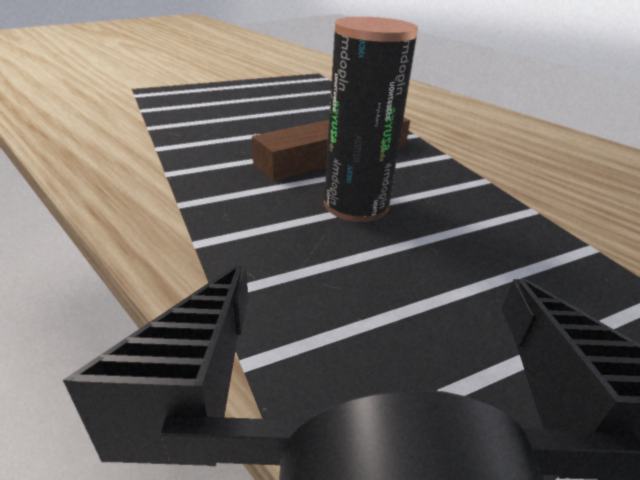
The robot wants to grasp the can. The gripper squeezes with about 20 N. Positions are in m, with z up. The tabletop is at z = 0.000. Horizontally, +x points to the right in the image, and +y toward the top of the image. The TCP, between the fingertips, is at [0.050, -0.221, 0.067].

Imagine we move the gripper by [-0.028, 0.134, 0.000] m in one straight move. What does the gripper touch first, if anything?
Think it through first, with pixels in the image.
Path of the gripper's tip: [377, 288] to [313, 147]
Height above the table: 0.067 m to 0.067 m
Nothing is in the way.
Answer: Nothing
